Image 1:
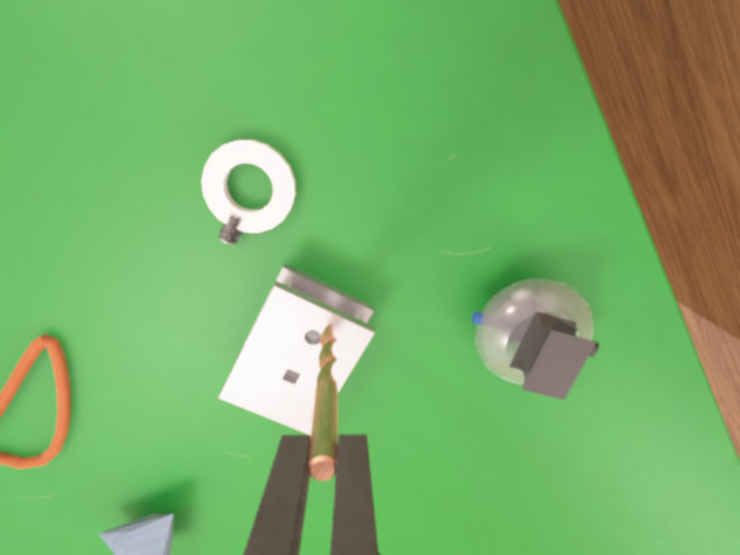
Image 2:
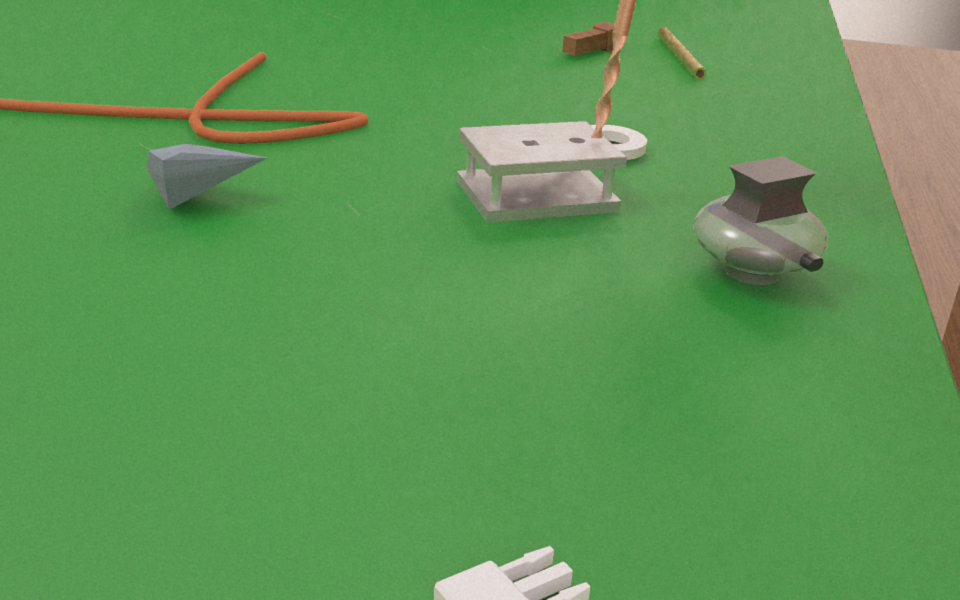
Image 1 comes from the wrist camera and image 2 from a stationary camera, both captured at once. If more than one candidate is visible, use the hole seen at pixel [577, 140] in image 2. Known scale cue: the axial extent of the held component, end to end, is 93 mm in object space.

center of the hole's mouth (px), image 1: [313, 337]
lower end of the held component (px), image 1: [329, 331]
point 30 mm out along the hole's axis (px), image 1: [305, 374]
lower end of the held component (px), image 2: [596, 137]
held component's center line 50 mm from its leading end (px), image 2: [619, 37]
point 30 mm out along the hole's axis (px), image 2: [583, 81]
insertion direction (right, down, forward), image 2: [-0.05, 0.88, 0.48]
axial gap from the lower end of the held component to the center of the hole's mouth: 2.8 mm
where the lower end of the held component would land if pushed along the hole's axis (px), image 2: [596, 142]
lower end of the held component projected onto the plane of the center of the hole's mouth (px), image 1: [329, 328]
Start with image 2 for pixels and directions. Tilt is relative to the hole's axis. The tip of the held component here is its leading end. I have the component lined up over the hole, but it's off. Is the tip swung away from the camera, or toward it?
Toward the camera.
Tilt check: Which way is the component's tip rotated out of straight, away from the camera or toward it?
The tip is rotated 3° toward the camera.
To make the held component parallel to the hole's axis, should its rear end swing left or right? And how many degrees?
left, 6°
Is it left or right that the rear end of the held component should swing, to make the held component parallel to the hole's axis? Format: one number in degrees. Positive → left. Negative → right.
6
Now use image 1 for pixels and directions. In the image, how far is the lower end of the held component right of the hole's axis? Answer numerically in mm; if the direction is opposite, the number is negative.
7.0
